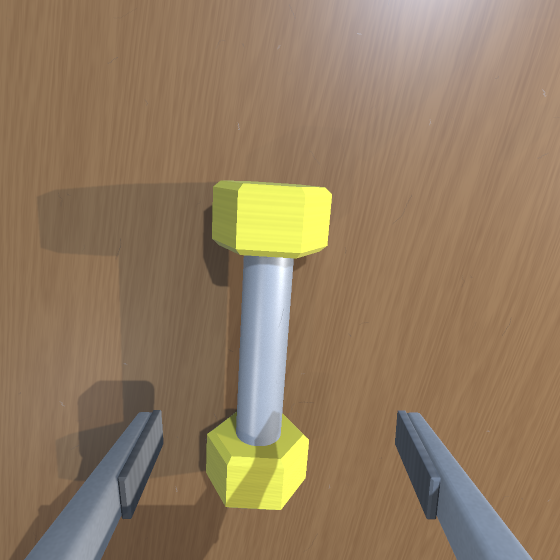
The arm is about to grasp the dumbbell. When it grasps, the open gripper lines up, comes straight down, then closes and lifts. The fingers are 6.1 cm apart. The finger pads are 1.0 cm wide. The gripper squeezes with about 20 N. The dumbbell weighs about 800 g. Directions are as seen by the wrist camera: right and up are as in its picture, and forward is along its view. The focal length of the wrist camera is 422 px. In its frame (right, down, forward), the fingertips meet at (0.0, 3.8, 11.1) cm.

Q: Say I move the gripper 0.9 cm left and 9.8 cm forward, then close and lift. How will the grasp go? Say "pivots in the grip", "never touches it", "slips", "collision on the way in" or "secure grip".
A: slips

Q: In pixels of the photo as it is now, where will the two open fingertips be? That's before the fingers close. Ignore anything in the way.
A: (200, 356) and (323, 356)

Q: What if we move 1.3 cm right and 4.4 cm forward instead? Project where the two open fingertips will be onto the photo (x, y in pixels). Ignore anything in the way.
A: (231, 384) and (398, 385)

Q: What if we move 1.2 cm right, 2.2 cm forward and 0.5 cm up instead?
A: (220, 386) and (414, 386)
